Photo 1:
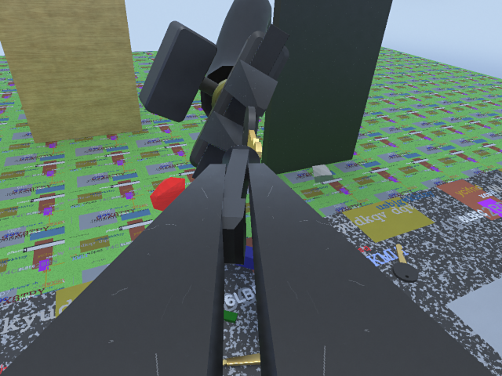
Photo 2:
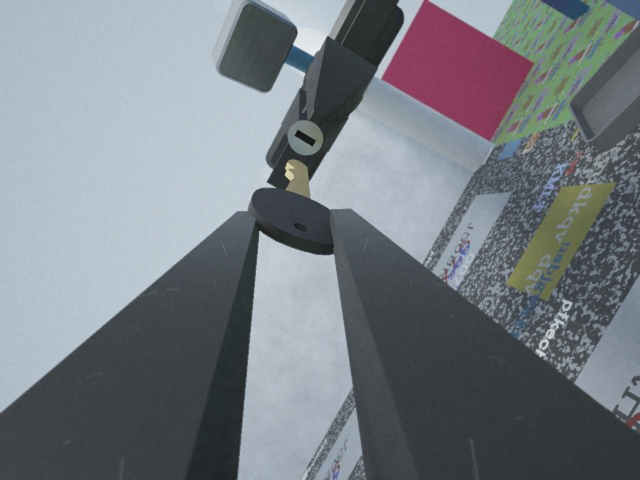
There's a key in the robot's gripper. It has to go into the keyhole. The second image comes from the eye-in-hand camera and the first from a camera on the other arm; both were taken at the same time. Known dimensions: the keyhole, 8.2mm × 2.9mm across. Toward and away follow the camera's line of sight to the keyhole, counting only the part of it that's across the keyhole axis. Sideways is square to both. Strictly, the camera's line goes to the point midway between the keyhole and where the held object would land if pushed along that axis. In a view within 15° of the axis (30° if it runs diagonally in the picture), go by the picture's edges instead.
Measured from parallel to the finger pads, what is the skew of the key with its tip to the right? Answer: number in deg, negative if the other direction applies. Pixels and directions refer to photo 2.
0
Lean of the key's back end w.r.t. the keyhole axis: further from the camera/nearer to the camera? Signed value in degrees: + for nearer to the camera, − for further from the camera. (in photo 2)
9
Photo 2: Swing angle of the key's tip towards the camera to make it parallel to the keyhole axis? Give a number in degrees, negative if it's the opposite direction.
9
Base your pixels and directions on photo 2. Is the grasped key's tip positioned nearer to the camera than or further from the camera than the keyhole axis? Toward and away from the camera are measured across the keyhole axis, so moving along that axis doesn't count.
Further
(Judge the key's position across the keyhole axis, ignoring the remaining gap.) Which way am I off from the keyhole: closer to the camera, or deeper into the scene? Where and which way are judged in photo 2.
Deeper into the scene.
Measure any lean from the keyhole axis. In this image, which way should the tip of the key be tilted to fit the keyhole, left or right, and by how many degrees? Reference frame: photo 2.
Right, 9 degrees
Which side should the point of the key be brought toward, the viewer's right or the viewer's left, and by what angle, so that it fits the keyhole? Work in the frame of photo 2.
The viewer's right, 9°
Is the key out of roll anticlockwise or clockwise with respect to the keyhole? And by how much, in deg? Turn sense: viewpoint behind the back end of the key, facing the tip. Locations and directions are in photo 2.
Anticlockwise, 7 degrees
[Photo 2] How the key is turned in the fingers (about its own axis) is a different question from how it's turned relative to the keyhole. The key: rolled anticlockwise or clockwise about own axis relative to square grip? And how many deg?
Clockwise, 23 degrees
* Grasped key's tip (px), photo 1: (258, 154)
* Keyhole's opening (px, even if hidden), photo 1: (241, 162)
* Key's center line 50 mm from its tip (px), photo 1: (247, 131)
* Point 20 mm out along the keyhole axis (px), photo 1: (245, 142)
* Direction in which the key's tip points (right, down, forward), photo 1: [0.09, 0.34, -0.94]
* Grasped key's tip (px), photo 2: (295, 163)
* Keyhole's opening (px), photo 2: (305, 138)
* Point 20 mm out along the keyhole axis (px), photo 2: (294, 156)
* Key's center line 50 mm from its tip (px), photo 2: (298, 224)
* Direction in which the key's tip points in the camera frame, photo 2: [-0.06, -0.48, 0.88]
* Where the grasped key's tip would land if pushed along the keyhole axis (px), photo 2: (301, 152)
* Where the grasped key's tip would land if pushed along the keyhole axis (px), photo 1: (257, 167)
